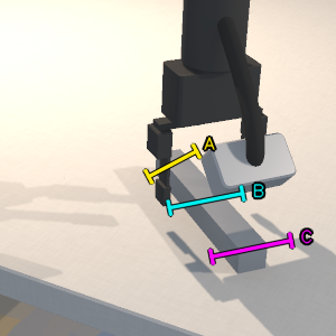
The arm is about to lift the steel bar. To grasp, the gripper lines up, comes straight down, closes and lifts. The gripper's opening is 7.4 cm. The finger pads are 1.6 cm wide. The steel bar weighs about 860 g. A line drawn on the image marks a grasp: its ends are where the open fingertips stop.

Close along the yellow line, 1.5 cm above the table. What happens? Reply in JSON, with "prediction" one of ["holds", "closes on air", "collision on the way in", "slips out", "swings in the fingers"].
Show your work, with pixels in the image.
Open fingertips: (148, 176) and (196, 151)
Way in: clear.
The fingers overlap it by 0.9 cm from their tips.
Width at the pads: 3.5 cm
Once gripped, the pads press on it about 15° from head-on.
Weight: about 860 g
Center of mass: (206, 205), 7.9 cm horizontally from the middle of where it's gripped
That's more twist than the pads can resist.
Answer: {"prediction": "swings in the fingers"}
